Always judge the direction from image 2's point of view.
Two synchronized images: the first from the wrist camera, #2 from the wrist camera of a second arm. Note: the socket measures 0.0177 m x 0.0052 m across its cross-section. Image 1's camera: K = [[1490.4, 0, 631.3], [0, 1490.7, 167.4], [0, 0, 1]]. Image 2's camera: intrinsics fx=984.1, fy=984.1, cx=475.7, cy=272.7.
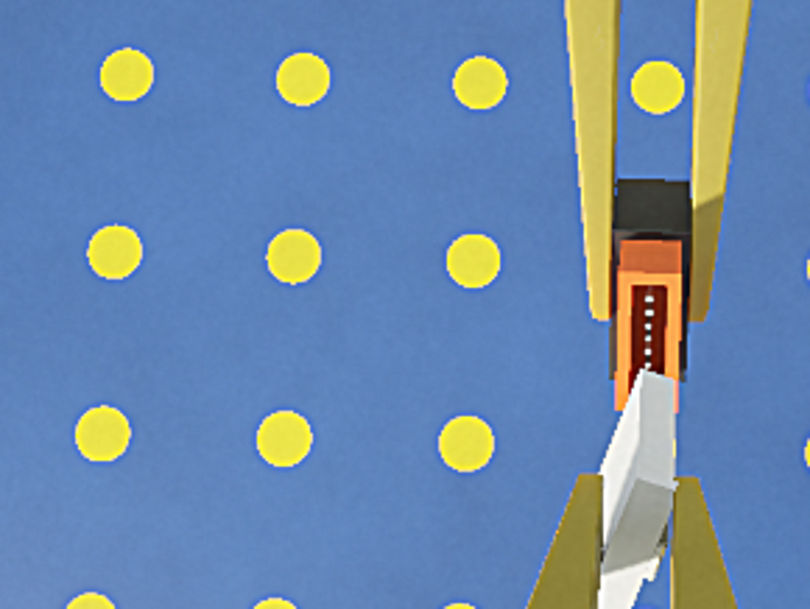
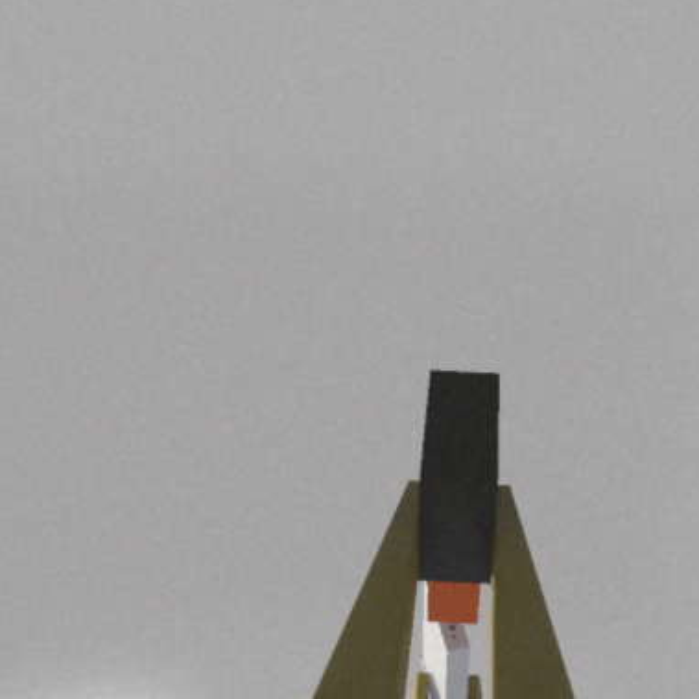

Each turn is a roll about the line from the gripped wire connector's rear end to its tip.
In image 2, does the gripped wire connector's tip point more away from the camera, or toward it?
toward
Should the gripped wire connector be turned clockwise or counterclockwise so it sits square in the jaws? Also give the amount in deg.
clockwise, 18 degrees
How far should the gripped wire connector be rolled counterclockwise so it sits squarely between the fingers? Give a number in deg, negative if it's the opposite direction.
-18
